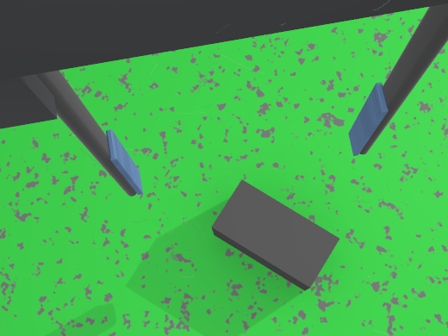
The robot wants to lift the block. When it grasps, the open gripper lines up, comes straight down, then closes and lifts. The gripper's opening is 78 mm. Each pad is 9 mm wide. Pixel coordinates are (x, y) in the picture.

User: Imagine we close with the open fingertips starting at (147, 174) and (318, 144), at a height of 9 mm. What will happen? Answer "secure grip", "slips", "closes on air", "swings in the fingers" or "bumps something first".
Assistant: closes on air
